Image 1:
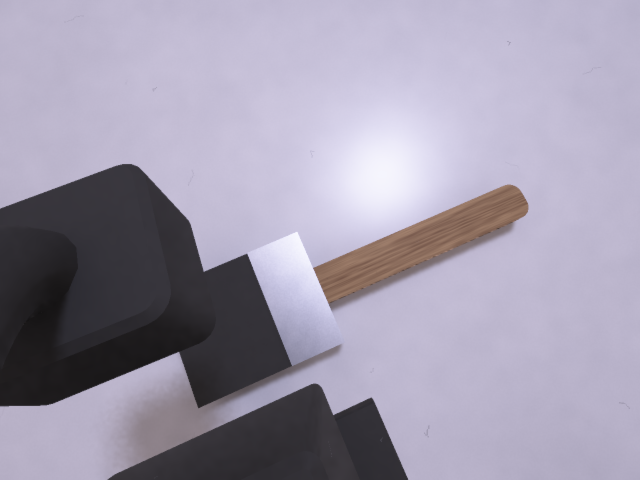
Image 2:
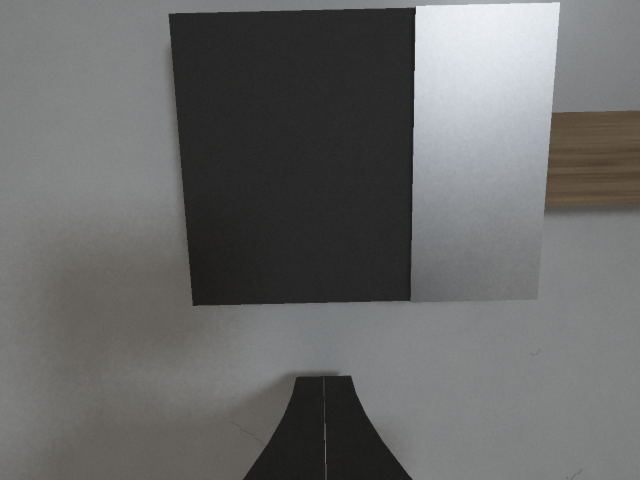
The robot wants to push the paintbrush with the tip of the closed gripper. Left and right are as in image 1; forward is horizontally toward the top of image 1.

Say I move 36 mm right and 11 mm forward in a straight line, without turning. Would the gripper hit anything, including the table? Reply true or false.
false
